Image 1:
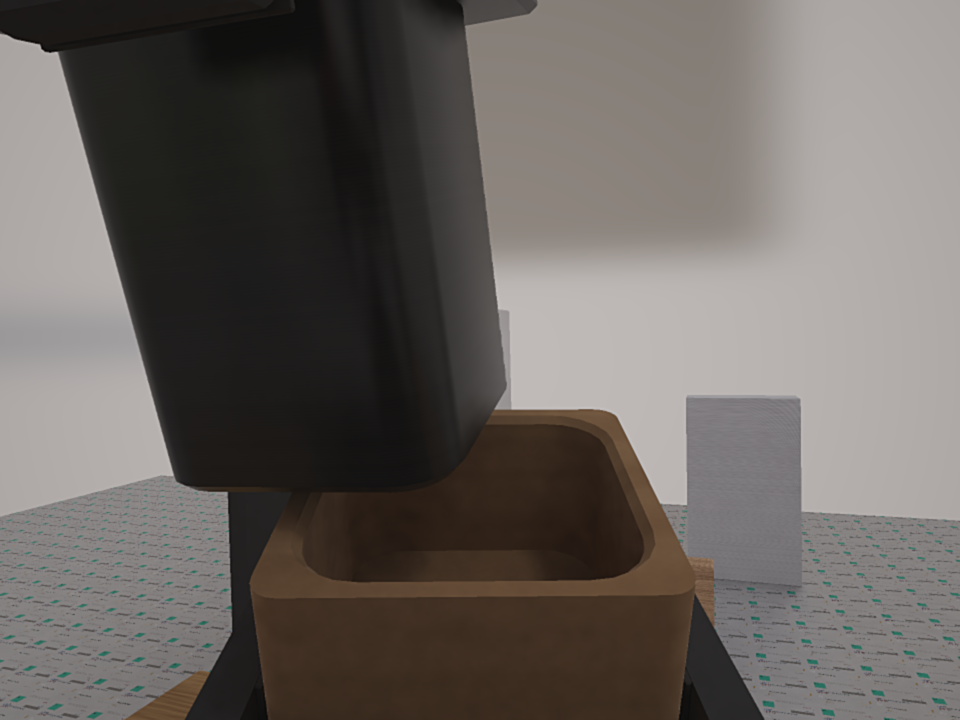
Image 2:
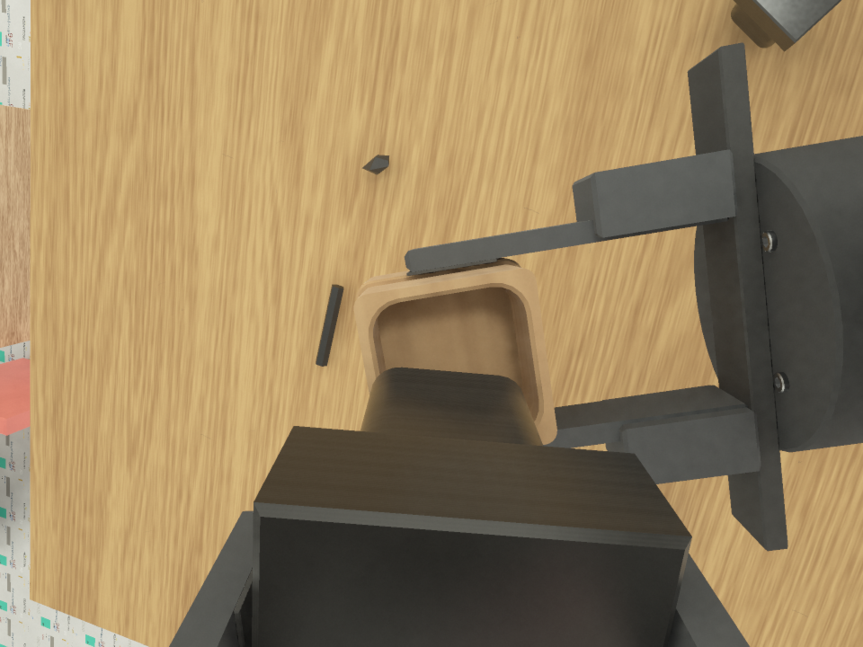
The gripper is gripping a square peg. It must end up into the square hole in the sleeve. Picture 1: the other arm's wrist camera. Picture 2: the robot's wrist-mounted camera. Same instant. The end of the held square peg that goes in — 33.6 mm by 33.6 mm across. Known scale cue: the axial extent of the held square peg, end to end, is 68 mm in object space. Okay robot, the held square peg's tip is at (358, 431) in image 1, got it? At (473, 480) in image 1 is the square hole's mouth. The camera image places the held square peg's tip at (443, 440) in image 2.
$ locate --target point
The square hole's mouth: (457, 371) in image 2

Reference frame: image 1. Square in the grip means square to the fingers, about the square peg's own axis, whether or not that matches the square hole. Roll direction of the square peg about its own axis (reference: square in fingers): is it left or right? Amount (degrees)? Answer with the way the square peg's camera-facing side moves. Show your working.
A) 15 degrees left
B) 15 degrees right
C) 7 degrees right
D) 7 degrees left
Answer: Across its tip, its midline runs from (247, 433) to (479, 429)
Square in the fingers, that would run from (239, 440) to (482, 422)
So it's rolled about 7° left
=> D
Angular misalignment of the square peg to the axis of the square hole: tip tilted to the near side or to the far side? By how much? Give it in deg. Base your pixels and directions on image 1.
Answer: Near side, 4 degrees
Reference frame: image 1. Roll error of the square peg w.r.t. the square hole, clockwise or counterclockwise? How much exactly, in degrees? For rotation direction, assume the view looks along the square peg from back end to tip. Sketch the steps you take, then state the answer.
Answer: Across its tip, its midline runs from (247, 433) to (479, 429)
Matched to the square hole, that would run from (234, 446) to (483, 416)
So it's rolled about 14° clockwise
=> Clockwise, 14 degrees
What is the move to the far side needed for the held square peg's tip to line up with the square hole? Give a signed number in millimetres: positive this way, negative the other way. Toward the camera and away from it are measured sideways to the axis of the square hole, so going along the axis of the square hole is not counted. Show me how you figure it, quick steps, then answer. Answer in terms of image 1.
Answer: Image 1: tip at (358, 431), square hole at (473, 480)
Image 2: tip at (443, 440), square hole at (457, 371)
Let g be the gap along the axis, d the offset away from image 1's camera, and s the offset to the right in image 1
s ≈ -13.6 mm
In image 1 it looks 6.0 mm out along the axis: 0.87 g + 0.49 d + 0.05 s = 6.0
In image 2 it looks -8.3 mm across the axis (right is positive): -1.0 d + 0.09 s = -8.3
Solving: g = 3.7 mm, d = 7.1 mm
=> -7.1
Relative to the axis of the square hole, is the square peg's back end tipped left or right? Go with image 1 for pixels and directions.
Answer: Left
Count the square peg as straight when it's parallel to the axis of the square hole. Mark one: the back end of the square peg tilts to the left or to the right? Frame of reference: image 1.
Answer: left
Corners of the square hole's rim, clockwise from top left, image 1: (349, 419), (596, 417), (661, 573), (284, 576)
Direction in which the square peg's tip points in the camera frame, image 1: [0.12, 0.95, 0.28]
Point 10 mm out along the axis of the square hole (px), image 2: (461, 381)
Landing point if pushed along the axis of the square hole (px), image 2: (442, 434)
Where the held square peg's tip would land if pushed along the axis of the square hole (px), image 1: (359, 457)
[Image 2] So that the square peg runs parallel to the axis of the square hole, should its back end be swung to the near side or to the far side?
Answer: Near side
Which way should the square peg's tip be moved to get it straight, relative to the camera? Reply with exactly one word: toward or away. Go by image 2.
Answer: away
